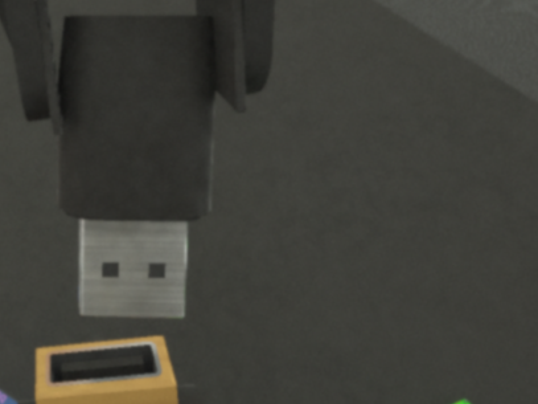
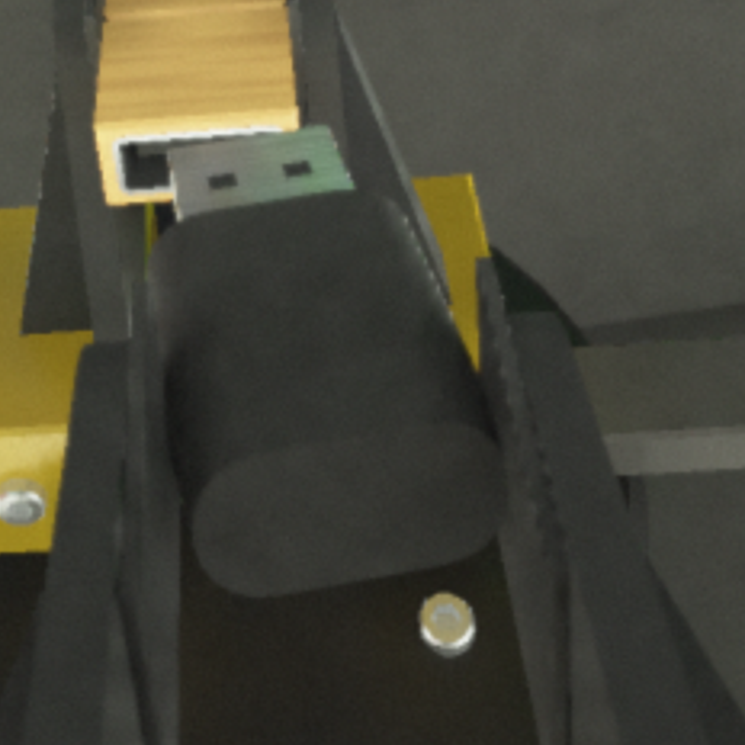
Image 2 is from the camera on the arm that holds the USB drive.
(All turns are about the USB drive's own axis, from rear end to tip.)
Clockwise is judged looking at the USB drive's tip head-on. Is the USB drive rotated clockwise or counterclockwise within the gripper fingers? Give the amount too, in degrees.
clockwise, 1°

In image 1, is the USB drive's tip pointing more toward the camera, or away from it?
away
